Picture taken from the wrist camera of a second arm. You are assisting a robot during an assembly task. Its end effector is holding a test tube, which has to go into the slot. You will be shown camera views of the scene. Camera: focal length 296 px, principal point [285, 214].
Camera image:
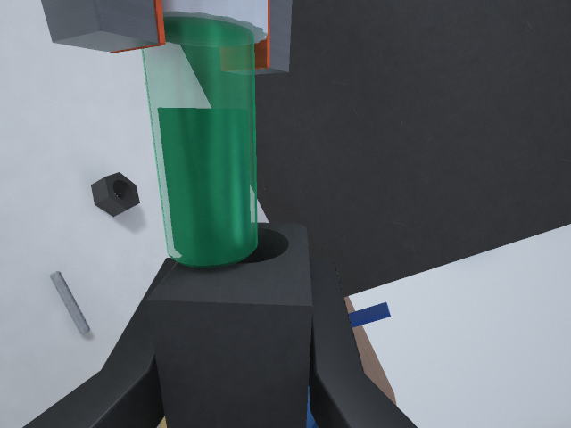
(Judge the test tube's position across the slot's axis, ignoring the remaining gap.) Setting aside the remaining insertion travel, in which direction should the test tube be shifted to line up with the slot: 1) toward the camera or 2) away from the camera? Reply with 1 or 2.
2

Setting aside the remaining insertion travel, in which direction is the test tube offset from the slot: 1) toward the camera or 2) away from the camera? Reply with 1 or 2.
1

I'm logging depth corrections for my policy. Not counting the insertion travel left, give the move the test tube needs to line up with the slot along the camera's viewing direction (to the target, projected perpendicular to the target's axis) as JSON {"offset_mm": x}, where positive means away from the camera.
{"offset_mm": 3.7}

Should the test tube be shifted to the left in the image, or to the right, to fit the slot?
It should be shifted to the right.

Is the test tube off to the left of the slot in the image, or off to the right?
It's off to the left.

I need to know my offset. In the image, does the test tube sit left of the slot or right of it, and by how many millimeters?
Left of it, 7.0 mm
